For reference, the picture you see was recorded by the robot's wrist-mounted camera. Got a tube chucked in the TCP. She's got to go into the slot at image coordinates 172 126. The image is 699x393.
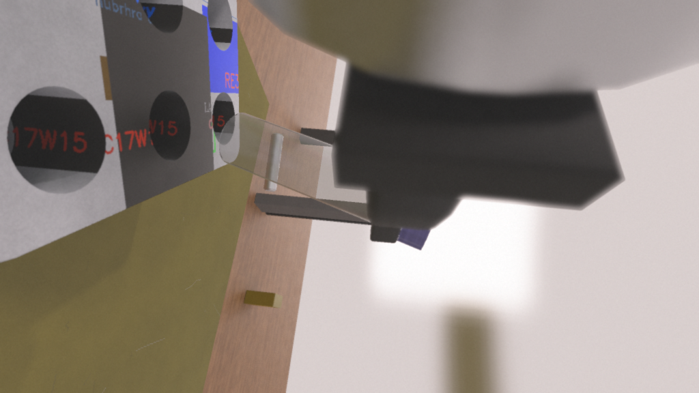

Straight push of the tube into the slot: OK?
Not yet. Swing the tube's tail end 15 degrees up in the image and 11 degrees away from the camera, pivoting on its leading end. Move the tube 2.5 mm up in the image and 18.0 mm towards the camera. Then guide it straight in.
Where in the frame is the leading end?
(235,137)
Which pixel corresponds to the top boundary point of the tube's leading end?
(241,114)
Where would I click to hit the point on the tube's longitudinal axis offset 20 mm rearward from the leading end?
(273,153)
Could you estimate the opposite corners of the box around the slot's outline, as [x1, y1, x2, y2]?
[149, 90, 190, 160]
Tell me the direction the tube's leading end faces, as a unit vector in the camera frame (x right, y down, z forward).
[-0.91, -0.36, 0.20]
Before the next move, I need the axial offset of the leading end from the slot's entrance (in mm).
18.3
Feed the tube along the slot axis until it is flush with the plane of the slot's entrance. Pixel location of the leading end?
(195,134)
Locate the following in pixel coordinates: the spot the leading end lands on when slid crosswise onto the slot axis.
(216,130)
